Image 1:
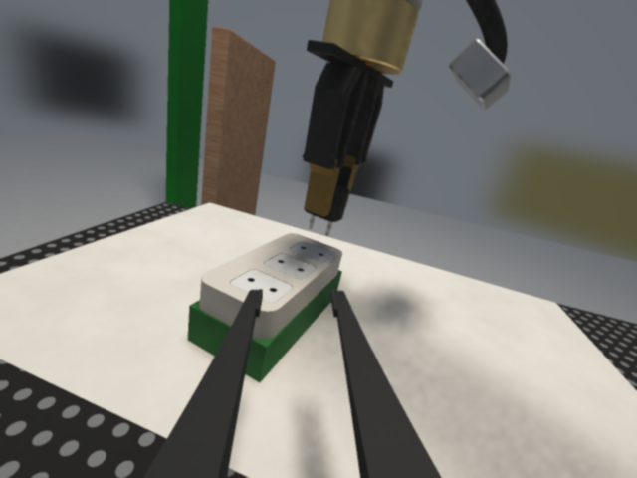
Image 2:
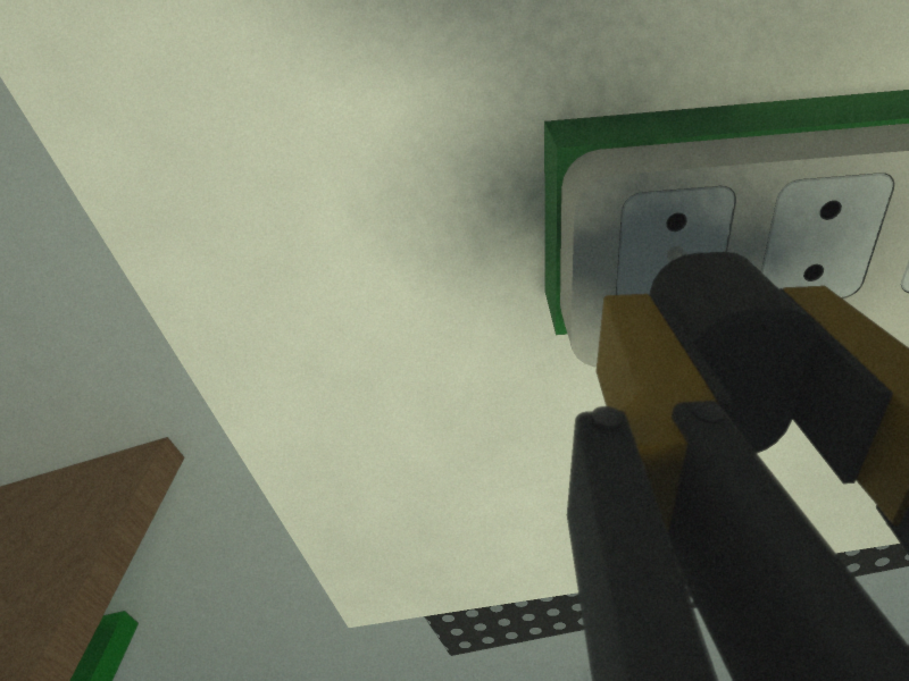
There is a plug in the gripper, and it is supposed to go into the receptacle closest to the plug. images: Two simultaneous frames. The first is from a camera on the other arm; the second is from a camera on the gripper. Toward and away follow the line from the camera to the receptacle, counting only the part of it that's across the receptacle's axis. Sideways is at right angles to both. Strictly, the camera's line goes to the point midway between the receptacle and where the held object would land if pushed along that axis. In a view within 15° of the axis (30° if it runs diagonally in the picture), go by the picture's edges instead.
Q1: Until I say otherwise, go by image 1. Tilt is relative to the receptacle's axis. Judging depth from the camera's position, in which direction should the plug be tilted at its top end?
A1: Away from the camera's position

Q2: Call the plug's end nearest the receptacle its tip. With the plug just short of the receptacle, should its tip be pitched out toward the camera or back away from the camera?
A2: Out toward the camera

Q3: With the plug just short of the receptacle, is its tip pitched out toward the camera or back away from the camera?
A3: Back away from the camera

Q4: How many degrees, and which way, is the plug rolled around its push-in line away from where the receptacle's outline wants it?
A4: 2.9° clockwise.

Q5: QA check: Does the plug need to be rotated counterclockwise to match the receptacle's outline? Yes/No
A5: Yes

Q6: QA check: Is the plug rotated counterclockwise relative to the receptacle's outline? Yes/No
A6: No

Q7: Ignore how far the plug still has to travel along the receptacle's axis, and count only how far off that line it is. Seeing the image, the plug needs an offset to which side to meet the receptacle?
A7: The left

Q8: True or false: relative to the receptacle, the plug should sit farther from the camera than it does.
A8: False

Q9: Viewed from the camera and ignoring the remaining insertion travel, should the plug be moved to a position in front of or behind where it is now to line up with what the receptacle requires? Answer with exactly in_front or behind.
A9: in_front
